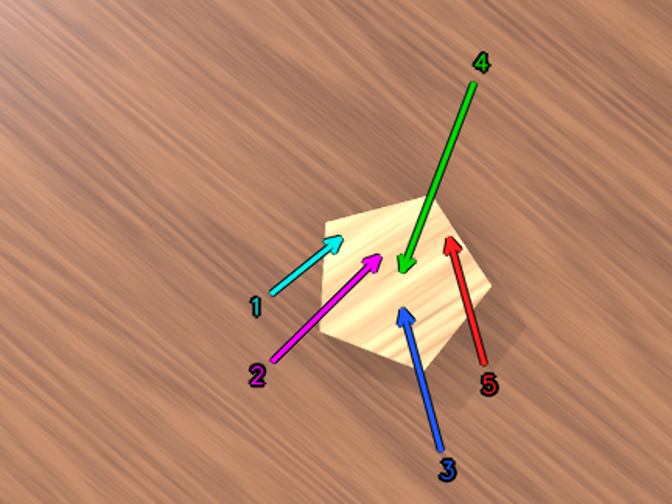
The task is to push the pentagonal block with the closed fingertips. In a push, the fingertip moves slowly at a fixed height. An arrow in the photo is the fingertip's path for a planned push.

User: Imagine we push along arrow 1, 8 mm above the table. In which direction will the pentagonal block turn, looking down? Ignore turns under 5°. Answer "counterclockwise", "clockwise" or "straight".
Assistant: clockwise

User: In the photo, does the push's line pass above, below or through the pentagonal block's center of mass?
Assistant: Above it

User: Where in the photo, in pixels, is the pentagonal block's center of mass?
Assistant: (396, 282)

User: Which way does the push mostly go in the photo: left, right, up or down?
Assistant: right

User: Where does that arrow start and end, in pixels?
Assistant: From (272, 293) to (339, 238)
